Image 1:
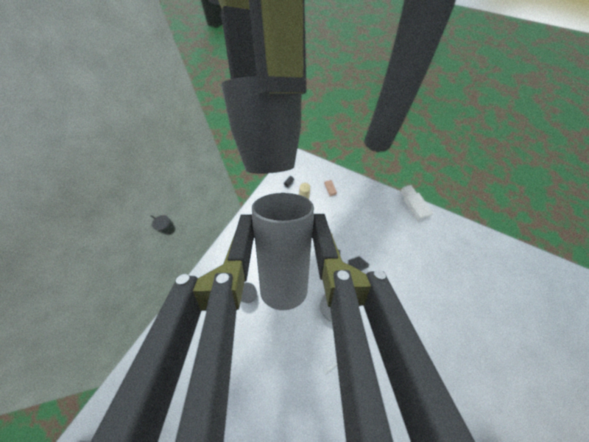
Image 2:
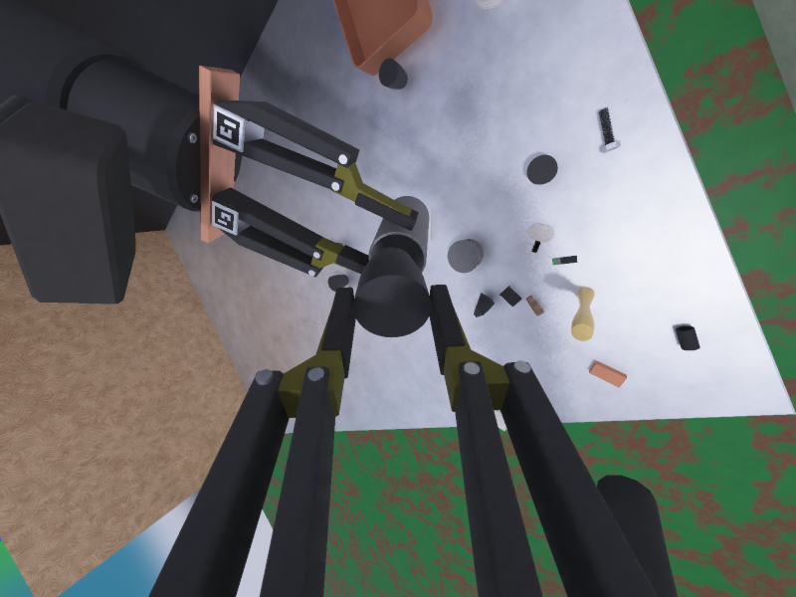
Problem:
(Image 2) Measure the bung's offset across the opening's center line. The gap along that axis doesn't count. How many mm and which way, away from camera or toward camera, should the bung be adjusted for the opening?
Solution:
6.5 mm away from the camera.
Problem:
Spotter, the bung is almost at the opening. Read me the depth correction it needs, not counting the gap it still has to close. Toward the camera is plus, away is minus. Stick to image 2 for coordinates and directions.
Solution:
-6.5 mm
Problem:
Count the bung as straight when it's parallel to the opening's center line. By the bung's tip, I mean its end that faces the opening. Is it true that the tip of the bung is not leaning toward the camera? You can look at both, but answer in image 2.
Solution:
Yes
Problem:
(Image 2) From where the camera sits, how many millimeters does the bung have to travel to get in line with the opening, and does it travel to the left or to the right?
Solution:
2.0 mm, to the right
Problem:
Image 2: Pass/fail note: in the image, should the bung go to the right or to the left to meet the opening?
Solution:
To the right
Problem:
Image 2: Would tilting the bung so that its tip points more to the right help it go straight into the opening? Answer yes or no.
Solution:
yes
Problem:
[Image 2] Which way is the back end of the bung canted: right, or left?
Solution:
It's canted right.
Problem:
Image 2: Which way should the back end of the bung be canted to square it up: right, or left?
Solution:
It should be canted left.
